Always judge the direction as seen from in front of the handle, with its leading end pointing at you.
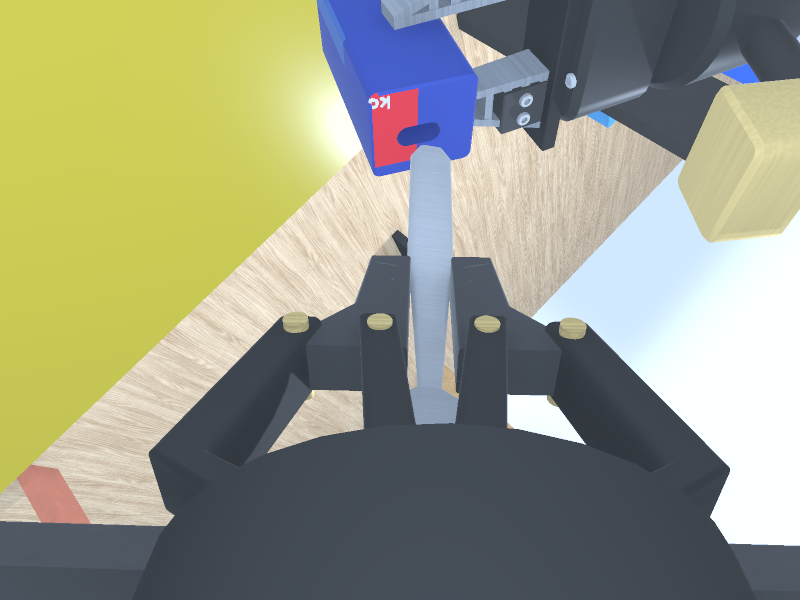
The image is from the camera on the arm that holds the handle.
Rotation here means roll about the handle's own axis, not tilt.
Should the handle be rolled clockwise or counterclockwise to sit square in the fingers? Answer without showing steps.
Clockwise

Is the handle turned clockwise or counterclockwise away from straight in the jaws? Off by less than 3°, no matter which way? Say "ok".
Counterclockwise
